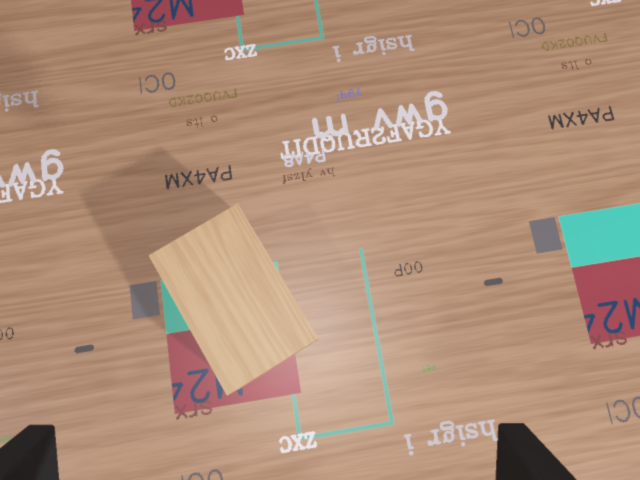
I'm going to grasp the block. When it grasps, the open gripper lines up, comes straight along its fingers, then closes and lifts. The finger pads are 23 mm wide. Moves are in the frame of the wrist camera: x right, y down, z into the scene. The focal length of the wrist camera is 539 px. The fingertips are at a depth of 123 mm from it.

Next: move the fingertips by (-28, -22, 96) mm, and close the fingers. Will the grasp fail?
Yes.

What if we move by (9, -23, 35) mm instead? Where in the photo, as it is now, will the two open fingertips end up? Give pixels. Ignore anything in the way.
(148, 341) and (489, 340)

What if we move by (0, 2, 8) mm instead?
(76, 463) and (485, 462)
